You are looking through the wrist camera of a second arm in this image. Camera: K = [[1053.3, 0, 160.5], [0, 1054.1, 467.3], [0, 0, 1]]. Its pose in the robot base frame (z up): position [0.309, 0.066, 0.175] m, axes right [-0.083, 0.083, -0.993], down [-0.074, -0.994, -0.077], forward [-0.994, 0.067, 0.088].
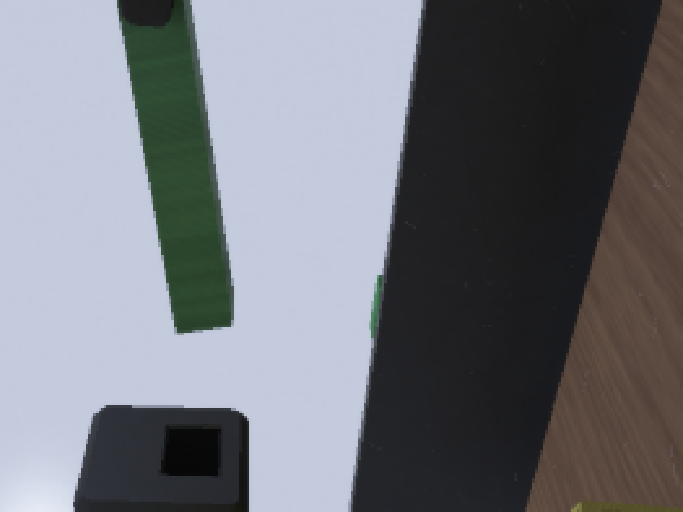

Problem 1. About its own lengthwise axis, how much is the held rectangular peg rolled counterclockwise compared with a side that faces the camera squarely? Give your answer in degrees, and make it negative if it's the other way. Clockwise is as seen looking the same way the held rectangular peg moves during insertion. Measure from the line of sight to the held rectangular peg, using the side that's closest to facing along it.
-5
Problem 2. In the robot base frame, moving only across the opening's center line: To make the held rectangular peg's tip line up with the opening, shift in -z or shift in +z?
+z
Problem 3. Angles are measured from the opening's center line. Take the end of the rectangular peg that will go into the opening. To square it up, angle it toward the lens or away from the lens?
Away from the lens
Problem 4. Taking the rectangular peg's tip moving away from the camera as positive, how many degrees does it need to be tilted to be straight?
5°
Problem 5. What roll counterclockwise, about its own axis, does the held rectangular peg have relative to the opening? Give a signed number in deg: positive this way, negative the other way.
0
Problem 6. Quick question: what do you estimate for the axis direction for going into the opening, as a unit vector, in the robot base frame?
[-0.62, -0.79, -0.02]
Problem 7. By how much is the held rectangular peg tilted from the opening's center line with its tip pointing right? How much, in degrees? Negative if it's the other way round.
10
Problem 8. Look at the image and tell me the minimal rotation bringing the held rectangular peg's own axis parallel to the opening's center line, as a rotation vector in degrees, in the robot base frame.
[-8, 6, -5]
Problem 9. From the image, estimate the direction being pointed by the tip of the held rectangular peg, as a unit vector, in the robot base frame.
[-0.54, -0.82, -0.20]
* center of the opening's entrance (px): [192, 448]
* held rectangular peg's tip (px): [206, 313]
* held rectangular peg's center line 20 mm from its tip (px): [184, 178]
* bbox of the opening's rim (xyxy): [163, 424, 220, 474]
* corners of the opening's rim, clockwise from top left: [168, 424], [220, 426], [218, 474], [163, 473]
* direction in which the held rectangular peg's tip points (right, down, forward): [0.17, 0.87, 0.47]
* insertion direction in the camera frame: [0.01, 0.83, 0.56]
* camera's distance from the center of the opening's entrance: 16.9 cm
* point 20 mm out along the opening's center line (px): [193, 336]
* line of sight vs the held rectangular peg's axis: 70°
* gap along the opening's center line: 23.9 mm
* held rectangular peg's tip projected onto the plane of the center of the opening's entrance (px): [203, 448]
